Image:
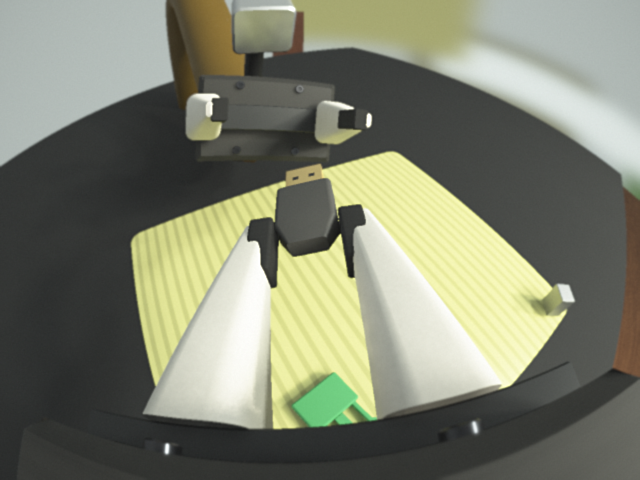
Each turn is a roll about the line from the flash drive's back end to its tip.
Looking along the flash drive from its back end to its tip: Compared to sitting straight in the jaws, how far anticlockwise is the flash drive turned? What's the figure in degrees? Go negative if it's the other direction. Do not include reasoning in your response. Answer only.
+5
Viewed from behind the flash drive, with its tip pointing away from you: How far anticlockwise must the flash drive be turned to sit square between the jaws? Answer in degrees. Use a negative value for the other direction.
-5
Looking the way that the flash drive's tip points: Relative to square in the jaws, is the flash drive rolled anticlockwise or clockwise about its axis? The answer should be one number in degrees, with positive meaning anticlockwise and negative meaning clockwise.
+5
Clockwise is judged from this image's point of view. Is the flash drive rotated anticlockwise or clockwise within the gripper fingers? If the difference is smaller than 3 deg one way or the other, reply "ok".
anticlockwise
